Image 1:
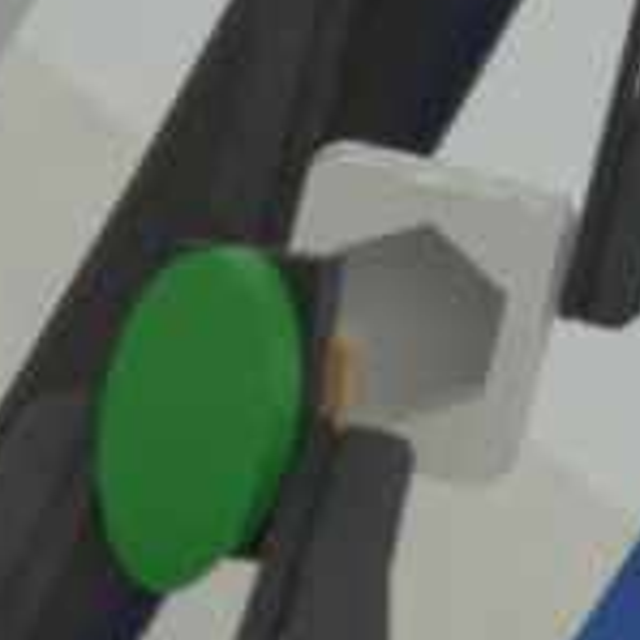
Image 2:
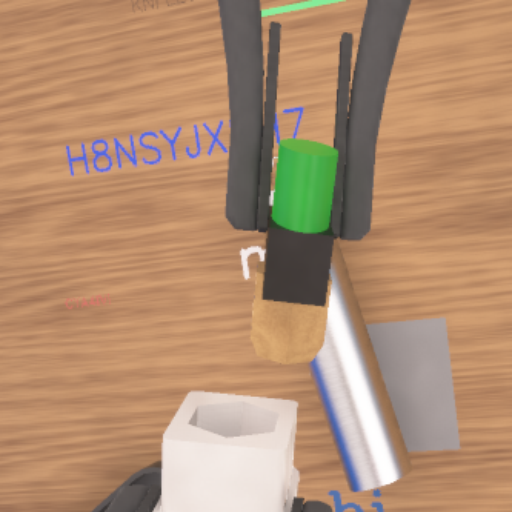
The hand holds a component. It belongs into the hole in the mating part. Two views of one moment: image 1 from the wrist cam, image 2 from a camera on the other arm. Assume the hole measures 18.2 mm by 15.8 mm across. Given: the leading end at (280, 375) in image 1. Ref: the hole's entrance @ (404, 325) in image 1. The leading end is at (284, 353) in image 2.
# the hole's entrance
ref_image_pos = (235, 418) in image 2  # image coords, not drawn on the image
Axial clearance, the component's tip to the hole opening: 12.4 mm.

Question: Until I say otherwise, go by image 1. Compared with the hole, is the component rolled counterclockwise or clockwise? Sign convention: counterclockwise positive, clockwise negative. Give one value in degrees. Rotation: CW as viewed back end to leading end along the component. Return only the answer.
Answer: 7

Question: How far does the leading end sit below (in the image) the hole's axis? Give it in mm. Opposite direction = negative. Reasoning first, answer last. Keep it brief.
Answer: Leading end at (280, 375), hole at (404, 325)
Gap along the axis ≈ 12.4 mm
Pushed straight in, it lands at (297, 359)
Its miss has a component of 33.7 px toward the bottom of the picture
Scale that way ≈ 11.71 px/mm
Offset = 33.7 / 11.71 = 2.9 mm
Final answer: 2.9

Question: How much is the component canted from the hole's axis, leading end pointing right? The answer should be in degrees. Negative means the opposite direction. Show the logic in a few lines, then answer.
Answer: Leading end at (280, 375)
30 mm back along its center line: (211, 409)
If it were straight, that would be at (226, 422)
The difference has a component of 14.7 px left
At about 15.29 px/mm, that's 14.7 / 15.29 = 1.0 mm
Its back end leans asin(1.0 / 30) = 2° that way, so its leading end points right
Final answer: 2

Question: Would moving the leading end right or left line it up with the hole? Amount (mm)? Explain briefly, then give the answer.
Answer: Leading end at (280, 375), hole at (404, 325)
Gap along the axis ≈ 12.4 mm
Pushed straight in, it lands at (297, 359)
Its miss has a component of 106.7 px left
Scale that way ≈ 11.96 px/mm
Offset = 106.7 / 11.96 = 8.9 mm
Final answer: Right, 8.9 mm

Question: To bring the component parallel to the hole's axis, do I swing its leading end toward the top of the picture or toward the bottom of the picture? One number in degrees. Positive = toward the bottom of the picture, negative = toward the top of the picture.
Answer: -2

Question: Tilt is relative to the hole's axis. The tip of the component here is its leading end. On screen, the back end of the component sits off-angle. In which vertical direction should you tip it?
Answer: Down
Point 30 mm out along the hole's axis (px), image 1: (376, 360)
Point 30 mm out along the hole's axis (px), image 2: (244, 264)
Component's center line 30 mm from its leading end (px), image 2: (302, 198)
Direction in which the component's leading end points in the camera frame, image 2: [-0.17, 0.93, 0.34]
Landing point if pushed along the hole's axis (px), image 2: (280, 412)
